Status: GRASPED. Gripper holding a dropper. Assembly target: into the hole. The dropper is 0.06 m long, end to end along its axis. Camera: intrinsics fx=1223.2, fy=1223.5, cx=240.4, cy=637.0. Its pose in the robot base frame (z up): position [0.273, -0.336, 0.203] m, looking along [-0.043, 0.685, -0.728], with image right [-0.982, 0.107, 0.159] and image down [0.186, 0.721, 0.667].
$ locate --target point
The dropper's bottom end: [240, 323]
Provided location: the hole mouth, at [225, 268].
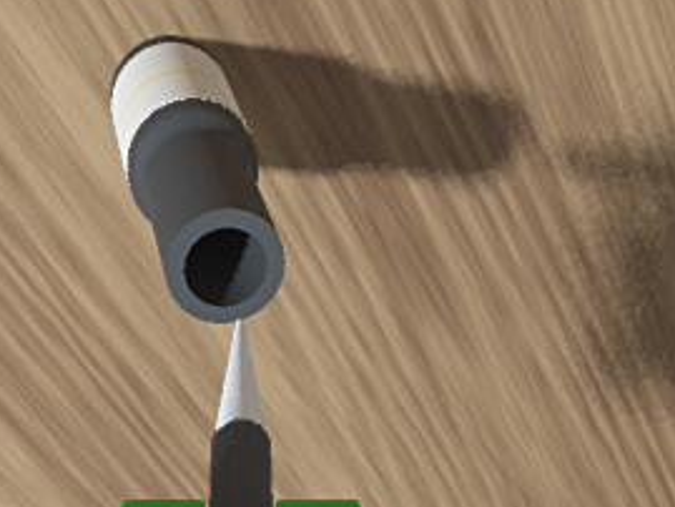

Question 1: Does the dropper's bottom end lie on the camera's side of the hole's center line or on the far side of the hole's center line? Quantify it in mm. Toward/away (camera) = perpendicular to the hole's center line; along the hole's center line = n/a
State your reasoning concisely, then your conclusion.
Tip at [240, 323], hole at [225, 268]
Gap along the axis ≈ 11.7 mm
Pushed straight in, it lands at [226, 278]
Its miss has a component of 10.0 px away from the camera
Scale that way ≈ 7.41 px/mm
Offset = 10.0 / 7.41 = 1.3 mm
=> 1.3 mm to the far side

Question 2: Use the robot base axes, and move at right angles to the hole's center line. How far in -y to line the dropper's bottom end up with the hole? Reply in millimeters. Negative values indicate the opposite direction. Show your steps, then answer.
Move right ≈ 0.4 mm, along [-0.98, -0.18, 0.00]
Move away from the camera ≈ -1.3 mm, along [-0.18, 0.98, 0.00]
y: 0.4 × -0.18 + -1.3 × 0.98 = -1.3 mm
=> 1.3

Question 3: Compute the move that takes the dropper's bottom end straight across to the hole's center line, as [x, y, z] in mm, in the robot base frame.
[-0.1, -1.4, 0.0]

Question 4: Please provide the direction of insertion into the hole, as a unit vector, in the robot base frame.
[0.00, 0.00, -1.00]

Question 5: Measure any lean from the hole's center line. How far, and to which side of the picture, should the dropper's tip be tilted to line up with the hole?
9° to the left
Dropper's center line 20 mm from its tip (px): [240, 416]
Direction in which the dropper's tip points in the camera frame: [0.00, -0.68, 0.73]
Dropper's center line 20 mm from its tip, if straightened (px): [270, 414]
